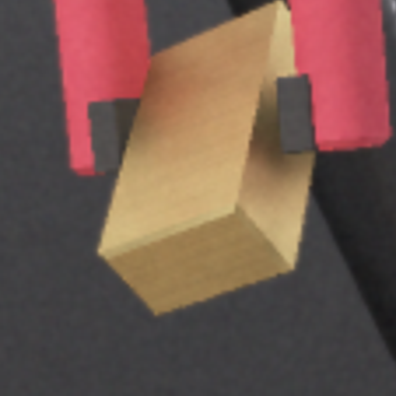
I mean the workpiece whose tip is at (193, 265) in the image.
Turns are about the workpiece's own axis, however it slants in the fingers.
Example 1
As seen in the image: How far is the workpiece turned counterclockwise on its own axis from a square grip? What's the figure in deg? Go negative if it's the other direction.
11.5

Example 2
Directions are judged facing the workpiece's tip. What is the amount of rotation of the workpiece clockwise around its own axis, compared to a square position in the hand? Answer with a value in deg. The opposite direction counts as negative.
-11.5

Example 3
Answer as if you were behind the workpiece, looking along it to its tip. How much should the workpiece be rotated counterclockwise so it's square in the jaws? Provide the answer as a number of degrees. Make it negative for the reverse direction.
11.5

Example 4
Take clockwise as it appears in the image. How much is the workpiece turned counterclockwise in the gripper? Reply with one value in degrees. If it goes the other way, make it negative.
11.5
